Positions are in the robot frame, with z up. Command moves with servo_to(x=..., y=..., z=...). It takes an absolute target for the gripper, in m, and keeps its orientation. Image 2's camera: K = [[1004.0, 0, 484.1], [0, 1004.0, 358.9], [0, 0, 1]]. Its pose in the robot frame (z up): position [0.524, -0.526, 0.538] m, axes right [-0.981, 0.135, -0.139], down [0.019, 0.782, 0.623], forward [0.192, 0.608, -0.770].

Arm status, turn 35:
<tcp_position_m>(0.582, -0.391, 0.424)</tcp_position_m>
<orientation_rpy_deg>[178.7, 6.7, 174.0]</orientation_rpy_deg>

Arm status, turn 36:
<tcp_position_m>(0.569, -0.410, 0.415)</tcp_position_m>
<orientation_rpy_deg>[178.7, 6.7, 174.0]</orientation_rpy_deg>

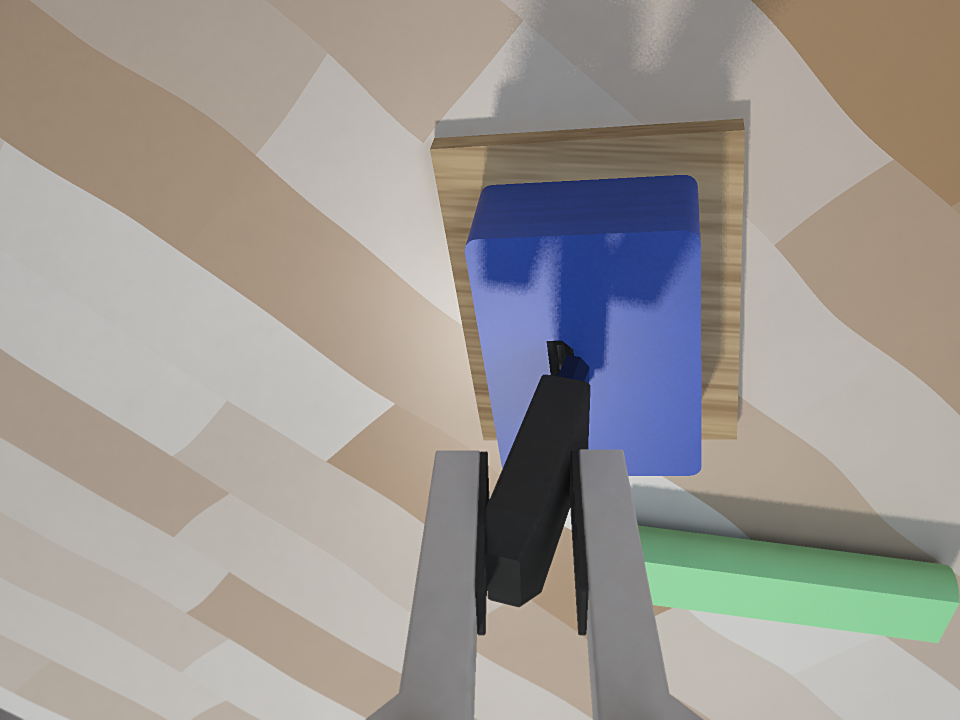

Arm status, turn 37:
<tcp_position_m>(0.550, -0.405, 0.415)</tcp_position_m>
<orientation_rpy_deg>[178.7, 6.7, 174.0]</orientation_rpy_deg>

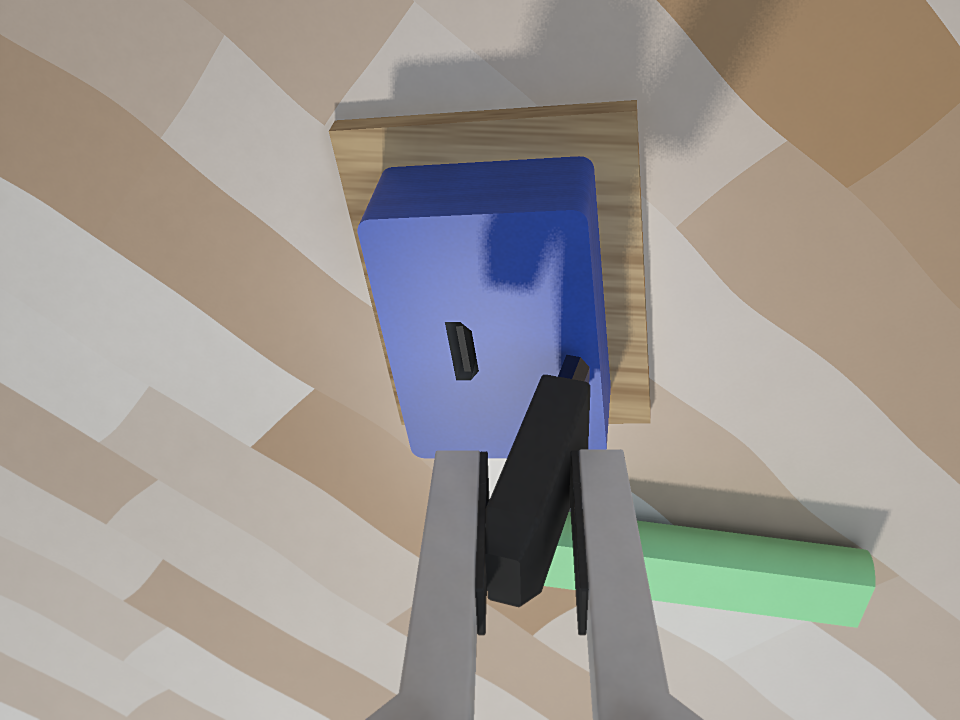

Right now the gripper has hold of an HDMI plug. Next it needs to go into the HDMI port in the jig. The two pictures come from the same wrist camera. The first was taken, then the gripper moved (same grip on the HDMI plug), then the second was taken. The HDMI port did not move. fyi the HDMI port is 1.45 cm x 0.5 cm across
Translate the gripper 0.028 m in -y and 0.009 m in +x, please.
servo_to(x=0.559, y=-0.433, z=0.415)
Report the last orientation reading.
[178.7, 6.7, 174.0]
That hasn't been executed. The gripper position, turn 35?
(0.582, -0.391, 0.424)
